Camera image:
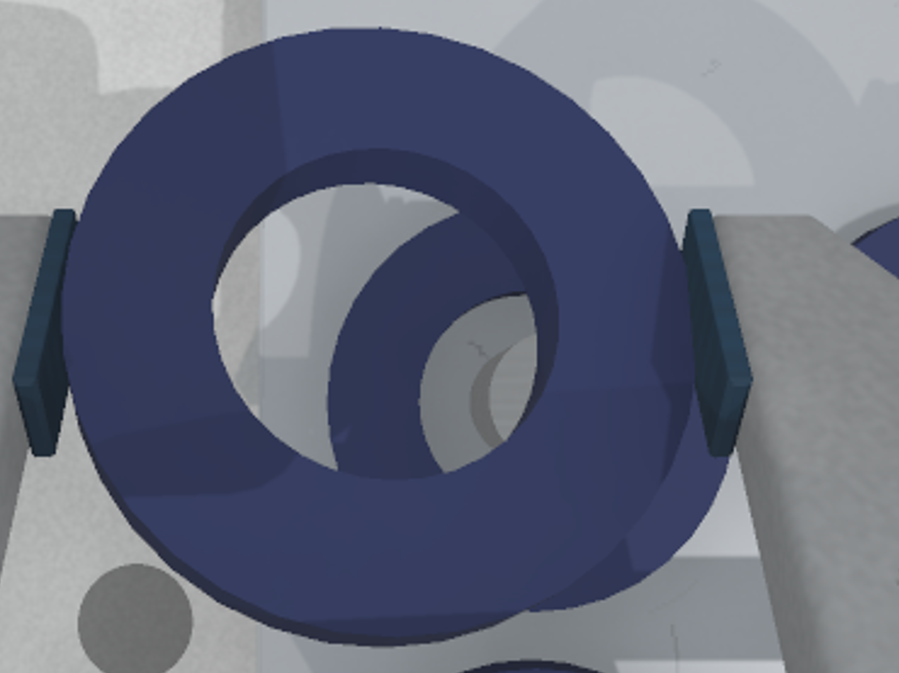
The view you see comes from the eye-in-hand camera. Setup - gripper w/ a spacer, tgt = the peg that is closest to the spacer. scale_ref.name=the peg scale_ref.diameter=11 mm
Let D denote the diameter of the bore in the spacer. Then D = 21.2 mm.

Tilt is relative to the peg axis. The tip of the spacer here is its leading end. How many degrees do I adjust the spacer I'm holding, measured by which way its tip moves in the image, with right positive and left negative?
9°

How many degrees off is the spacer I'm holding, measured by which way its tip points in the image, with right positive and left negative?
-9°

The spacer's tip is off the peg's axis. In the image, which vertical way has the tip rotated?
Down

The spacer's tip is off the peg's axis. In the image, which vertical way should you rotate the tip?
Up

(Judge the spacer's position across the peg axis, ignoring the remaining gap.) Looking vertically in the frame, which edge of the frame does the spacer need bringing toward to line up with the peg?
The bottom edge

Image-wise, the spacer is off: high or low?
High

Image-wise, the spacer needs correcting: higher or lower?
Lower

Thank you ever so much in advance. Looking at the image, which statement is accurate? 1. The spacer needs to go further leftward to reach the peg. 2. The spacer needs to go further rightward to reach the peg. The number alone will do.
2

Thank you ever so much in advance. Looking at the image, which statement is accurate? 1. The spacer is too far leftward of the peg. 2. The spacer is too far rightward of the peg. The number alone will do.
1

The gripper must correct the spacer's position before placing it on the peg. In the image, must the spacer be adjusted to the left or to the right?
To the right
